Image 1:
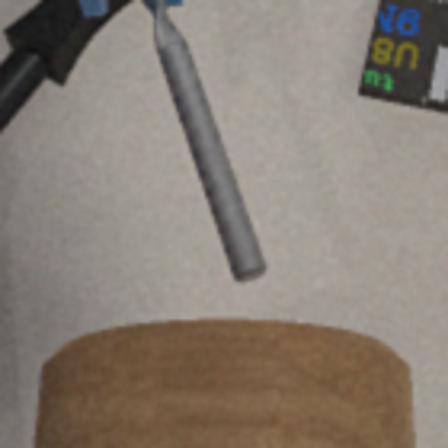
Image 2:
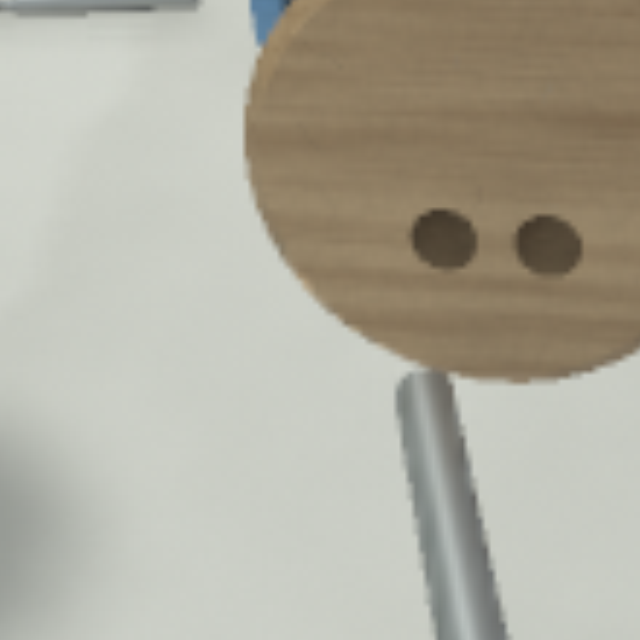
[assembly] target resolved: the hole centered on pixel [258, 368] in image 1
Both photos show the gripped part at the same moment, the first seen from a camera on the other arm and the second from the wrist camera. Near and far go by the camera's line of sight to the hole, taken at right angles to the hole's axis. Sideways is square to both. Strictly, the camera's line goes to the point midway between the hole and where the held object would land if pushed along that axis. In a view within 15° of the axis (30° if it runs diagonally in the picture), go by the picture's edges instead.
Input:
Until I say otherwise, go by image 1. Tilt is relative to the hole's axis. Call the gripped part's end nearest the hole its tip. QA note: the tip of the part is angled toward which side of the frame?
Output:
Right
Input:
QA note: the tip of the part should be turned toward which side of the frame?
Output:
Left
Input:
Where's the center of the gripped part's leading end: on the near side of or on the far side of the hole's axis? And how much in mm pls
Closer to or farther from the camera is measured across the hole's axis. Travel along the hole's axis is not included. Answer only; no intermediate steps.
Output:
Far side, 5 mm
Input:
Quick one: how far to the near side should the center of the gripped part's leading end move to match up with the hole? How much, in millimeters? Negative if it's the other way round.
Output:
5
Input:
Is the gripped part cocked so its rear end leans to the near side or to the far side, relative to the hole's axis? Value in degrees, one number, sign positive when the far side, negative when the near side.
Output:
-1
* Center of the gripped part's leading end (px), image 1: [252, 277]
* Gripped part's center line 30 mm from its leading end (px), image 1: [166, 30]
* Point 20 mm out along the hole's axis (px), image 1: [259, 167]
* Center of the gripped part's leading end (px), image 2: [423, 391]
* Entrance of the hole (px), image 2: [444, 239]
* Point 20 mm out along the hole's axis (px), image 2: [364, 421]
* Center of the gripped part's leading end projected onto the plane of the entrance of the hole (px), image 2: [458, 304]
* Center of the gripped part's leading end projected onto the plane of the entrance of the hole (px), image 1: [251, 378]
